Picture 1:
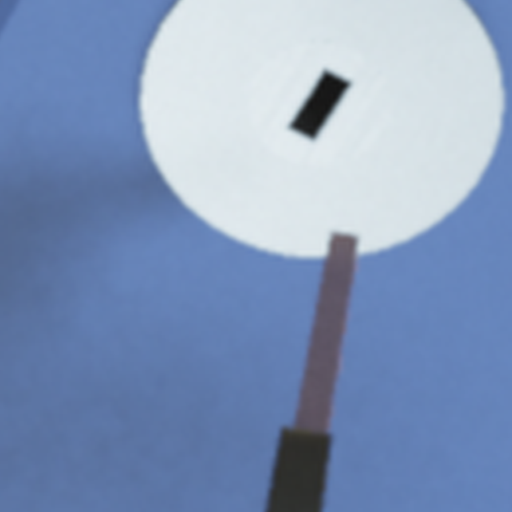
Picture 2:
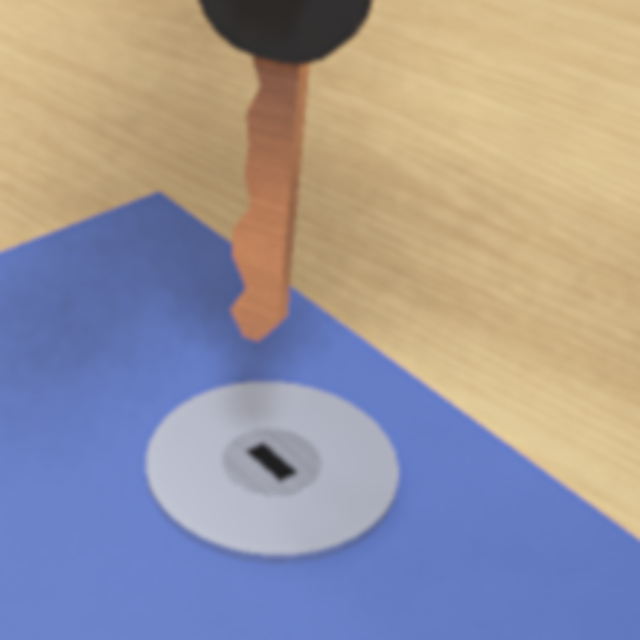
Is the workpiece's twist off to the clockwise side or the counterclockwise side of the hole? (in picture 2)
counterclockwise
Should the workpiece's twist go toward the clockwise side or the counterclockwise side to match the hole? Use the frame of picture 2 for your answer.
clockwise
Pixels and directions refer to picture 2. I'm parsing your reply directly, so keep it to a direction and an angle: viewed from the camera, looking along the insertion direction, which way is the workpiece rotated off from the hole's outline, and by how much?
counterclockwise 24°
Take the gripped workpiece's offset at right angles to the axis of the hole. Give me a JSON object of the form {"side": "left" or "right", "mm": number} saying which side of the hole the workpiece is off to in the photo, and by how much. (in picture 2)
{"side": "left", "mm": 3}
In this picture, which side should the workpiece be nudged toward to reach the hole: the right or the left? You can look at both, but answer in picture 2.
It should be nudged toward the right.
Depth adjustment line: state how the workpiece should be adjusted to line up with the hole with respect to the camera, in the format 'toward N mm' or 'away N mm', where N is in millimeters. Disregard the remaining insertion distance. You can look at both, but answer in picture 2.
away 1 mm
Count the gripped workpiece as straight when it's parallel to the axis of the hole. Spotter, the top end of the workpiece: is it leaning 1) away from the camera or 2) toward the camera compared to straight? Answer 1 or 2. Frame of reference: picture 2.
1
